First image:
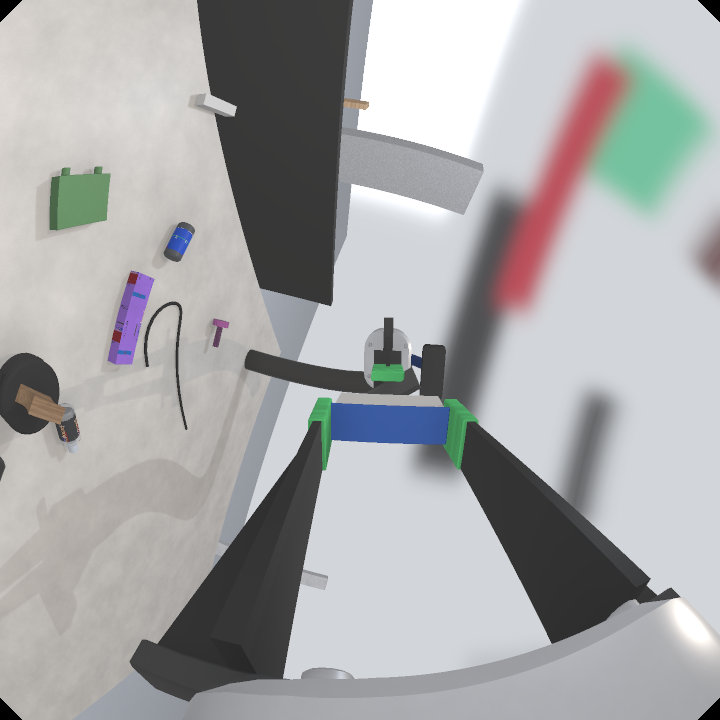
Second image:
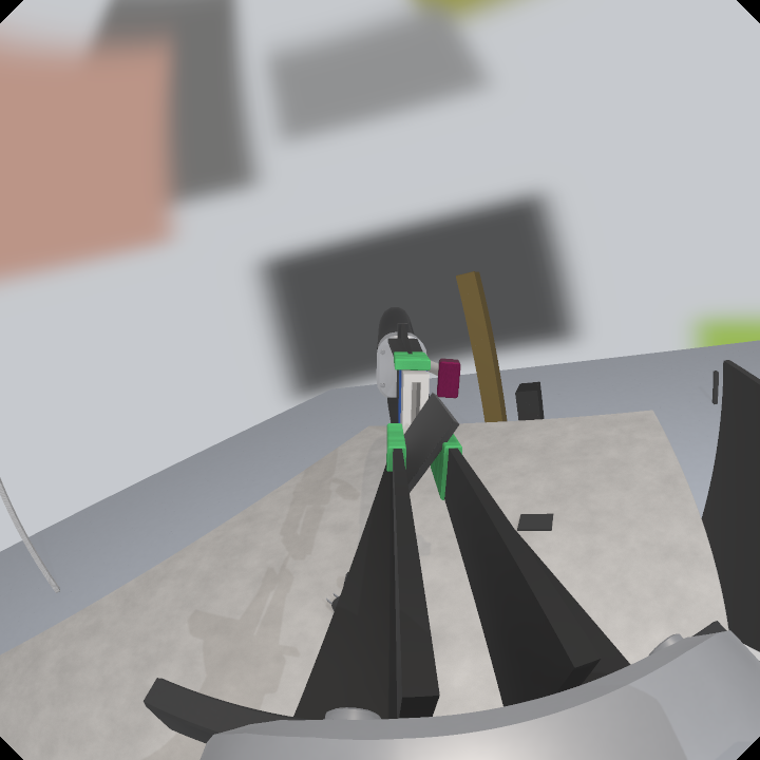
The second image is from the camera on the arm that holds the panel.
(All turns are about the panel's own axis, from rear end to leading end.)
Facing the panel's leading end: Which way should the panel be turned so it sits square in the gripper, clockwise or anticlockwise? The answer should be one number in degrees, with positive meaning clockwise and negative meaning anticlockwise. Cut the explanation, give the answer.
31.9
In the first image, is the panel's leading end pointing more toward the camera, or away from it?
toward
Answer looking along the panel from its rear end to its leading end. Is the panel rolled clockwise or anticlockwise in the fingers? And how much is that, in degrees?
31.9° clockwise
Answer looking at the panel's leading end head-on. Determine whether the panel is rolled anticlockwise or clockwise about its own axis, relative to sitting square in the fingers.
anticlockwise
